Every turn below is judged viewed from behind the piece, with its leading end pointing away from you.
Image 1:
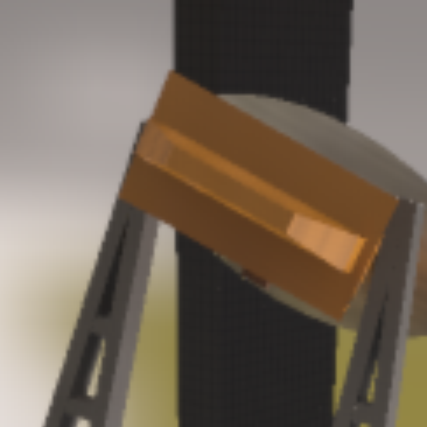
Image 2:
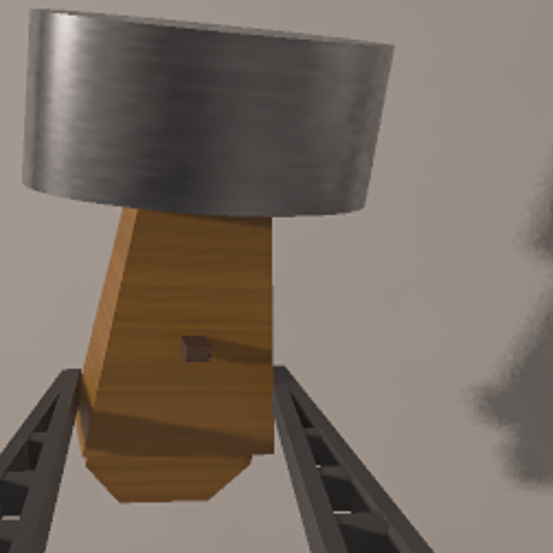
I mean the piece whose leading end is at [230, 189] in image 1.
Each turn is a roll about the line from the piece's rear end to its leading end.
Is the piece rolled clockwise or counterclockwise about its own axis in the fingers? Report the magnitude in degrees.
counterclockwise, 11 degrees
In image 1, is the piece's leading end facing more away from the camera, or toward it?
toward
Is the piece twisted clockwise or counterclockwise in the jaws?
counterclockwise
